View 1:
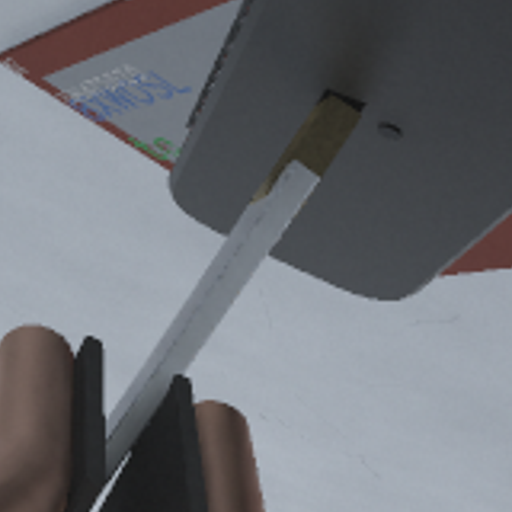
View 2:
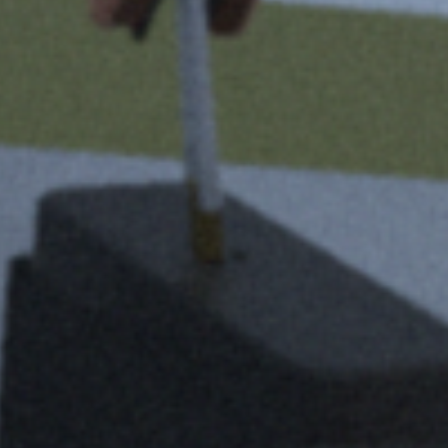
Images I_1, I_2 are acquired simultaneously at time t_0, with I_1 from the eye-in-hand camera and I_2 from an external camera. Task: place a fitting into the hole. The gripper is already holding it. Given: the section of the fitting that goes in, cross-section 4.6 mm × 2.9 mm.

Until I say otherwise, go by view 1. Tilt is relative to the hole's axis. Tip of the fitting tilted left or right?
Right
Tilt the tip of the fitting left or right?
Left
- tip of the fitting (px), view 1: (337, 110)
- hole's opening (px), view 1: (339, 105)
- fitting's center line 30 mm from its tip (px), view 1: (129, 419)
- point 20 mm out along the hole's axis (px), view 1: (245, 329)
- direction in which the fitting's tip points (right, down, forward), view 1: [0.56, -0.77, 0.32]
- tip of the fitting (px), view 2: (207, 255)
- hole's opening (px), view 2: (207, 259)
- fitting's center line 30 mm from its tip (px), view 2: (191, 19)
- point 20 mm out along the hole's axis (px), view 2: (222, 99)
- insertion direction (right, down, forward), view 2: [-0.10, 0.97, 0.23]
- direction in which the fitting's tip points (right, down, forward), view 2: [0.05, 0.95, 0.31]
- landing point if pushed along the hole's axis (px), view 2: (207, 259)
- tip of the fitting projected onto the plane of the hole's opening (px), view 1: (339, 105)
